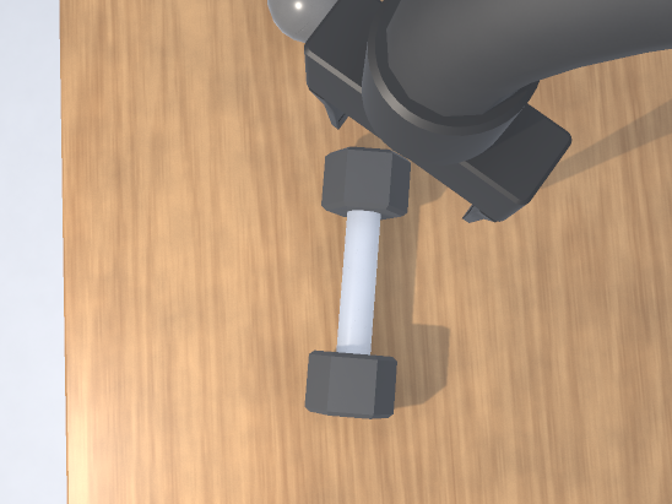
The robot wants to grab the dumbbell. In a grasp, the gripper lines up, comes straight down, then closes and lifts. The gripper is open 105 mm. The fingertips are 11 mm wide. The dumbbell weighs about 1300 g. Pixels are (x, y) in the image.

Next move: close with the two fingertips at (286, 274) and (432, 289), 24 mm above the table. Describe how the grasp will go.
It's held firmly, and lifts cleanly.
